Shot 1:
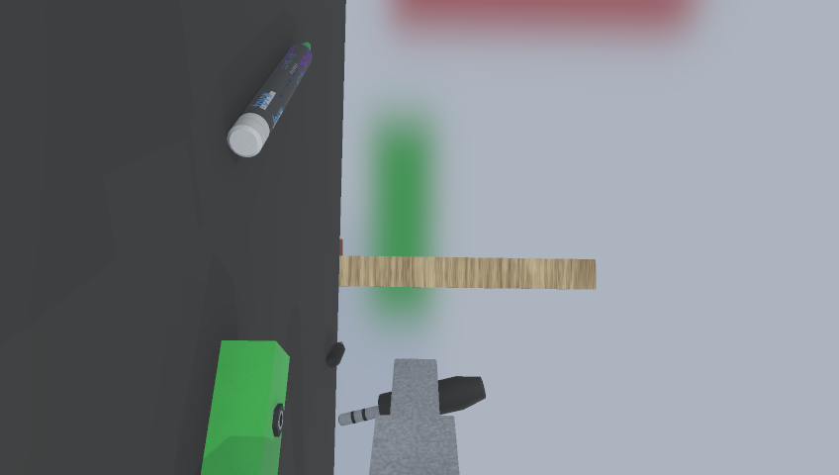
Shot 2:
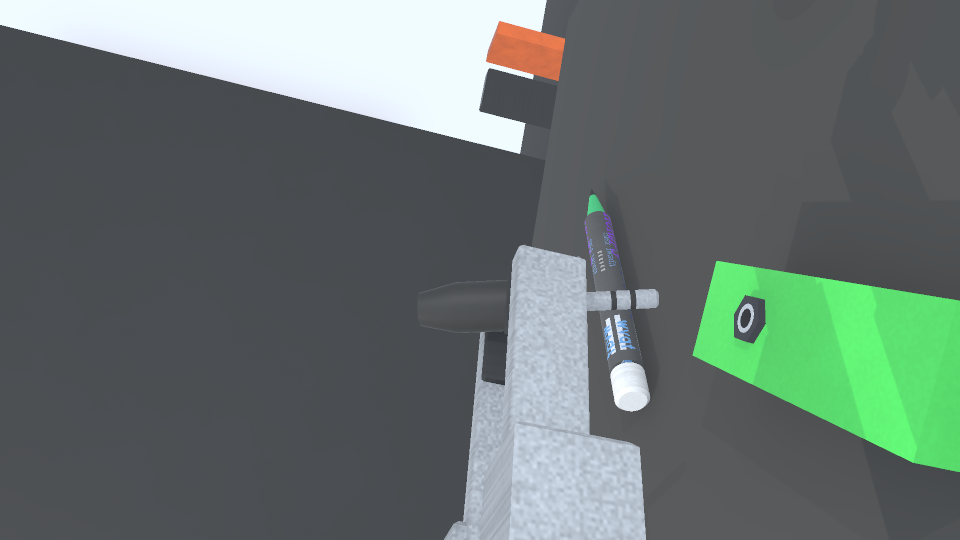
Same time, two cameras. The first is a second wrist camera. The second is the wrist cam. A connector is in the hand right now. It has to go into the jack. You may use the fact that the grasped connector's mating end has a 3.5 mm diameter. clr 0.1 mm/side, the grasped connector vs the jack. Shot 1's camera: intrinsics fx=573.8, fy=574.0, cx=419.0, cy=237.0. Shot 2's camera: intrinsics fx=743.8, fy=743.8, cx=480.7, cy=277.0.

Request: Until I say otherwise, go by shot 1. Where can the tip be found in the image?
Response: x=339, y=420

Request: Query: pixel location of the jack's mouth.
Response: x=280, y=420

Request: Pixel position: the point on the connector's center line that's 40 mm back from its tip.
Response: x=468, y=390

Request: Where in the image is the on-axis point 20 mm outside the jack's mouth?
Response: x=347, y=420

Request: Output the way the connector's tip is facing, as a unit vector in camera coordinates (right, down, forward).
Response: [-0.95, 0.27, 0.17]

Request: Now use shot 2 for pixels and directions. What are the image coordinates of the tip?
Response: x=658, y=298

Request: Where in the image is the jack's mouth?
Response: x=745, y=318

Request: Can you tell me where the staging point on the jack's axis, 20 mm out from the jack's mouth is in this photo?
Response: x=645, y=295

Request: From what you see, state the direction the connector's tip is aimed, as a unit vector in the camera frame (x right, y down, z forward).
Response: [1.00, -0.05, -0.06]

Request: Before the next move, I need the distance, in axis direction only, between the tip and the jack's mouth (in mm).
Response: 17.6 mm

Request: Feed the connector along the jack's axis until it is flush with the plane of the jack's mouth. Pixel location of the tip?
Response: x=745, y=318

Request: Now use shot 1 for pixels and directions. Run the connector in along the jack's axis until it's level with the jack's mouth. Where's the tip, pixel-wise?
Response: x=280, y=419

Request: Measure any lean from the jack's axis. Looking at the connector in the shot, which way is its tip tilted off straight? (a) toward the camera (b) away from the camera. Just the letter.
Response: b

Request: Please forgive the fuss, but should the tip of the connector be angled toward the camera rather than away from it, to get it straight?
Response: Yes

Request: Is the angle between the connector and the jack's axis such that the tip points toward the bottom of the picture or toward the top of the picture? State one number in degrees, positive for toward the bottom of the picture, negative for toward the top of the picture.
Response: 12.4

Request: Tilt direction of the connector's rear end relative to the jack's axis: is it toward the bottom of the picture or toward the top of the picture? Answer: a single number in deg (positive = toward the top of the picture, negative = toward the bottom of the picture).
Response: 12.4

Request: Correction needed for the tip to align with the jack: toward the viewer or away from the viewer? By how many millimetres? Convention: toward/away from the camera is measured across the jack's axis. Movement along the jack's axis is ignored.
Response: 0.0 mm

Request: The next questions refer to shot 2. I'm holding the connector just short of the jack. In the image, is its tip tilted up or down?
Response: Up

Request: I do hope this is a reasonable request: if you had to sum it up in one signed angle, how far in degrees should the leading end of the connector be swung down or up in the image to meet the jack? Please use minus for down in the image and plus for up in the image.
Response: -15.6°
